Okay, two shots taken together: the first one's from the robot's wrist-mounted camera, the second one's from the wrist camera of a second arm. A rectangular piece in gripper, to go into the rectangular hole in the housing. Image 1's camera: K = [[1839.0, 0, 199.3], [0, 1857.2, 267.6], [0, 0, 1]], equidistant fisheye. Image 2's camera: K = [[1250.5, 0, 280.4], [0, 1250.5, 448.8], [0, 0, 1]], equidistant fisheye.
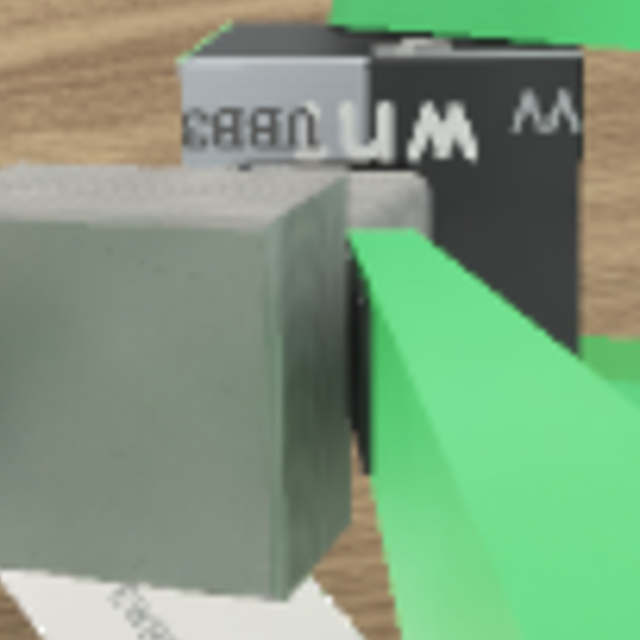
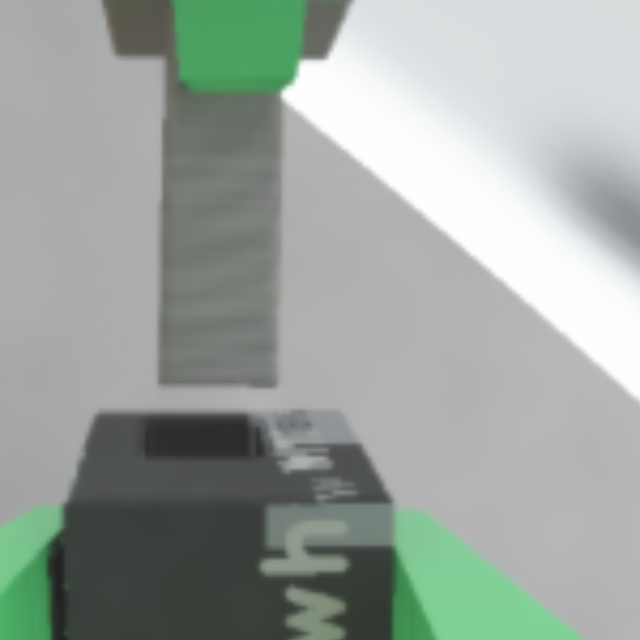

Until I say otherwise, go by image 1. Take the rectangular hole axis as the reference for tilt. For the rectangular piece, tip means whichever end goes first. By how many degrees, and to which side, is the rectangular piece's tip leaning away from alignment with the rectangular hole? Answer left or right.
10.7 degrees, right
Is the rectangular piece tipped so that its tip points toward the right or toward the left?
Its tip points toward the right.
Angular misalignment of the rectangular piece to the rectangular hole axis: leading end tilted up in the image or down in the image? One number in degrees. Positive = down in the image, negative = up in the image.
+0.7
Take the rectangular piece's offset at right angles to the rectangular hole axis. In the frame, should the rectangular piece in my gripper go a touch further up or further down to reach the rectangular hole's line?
down
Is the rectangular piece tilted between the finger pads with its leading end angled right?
yes
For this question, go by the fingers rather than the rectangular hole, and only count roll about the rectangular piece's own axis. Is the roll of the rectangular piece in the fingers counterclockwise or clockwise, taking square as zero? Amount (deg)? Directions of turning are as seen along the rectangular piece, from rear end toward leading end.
clockwise, 0.4 degrees
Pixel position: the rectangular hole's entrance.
(321,234)
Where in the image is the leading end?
(335,233)
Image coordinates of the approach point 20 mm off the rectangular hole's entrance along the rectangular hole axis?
(302,274)
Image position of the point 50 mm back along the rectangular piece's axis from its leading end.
(184,340)
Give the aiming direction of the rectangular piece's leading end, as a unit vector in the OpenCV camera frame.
[0.35, -0.21, 0.91]
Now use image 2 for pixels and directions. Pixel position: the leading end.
(217,386)
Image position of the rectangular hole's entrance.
(203,435)
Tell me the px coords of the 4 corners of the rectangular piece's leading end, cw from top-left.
(161,386), (165,385), (265,387), (276,387)
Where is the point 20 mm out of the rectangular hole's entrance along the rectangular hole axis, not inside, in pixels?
(203,291)
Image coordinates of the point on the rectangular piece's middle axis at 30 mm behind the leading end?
(220,166)
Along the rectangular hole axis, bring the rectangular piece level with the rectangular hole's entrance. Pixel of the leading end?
(217,439)
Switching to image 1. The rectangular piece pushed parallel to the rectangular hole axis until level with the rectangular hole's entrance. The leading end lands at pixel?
(341,220)
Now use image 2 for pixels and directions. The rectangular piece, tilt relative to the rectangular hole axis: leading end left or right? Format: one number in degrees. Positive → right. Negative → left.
-0.9
